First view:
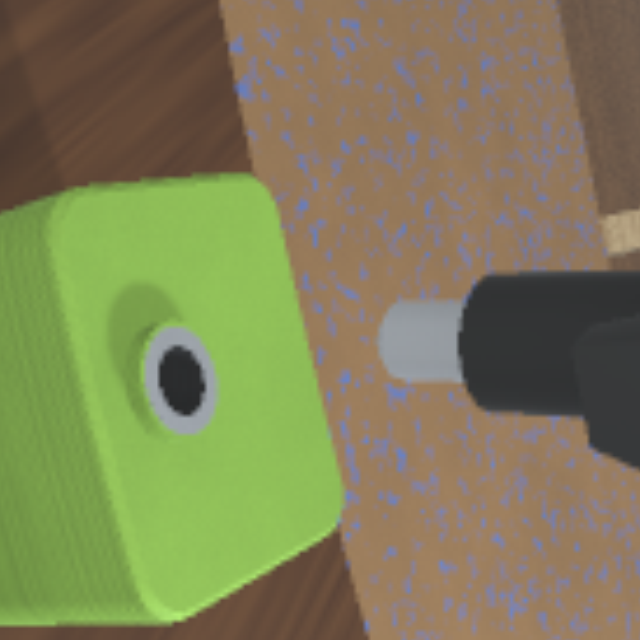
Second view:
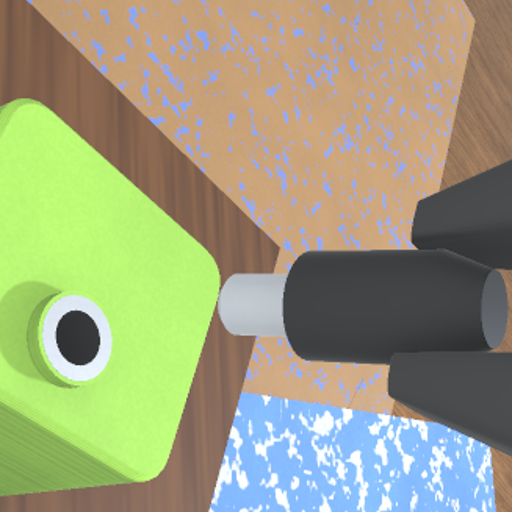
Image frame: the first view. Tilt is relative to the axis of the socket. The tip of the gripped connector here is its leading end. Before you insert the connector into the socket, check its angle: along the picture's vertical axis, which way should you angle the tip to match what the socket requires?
Down

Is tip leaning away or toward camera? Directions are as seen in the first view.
away

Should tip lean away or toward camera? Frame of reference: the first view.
toward

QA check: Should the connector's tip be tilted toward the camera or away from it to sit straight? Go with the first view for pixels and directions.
The tip should be tilted 5.9° toward the camera.
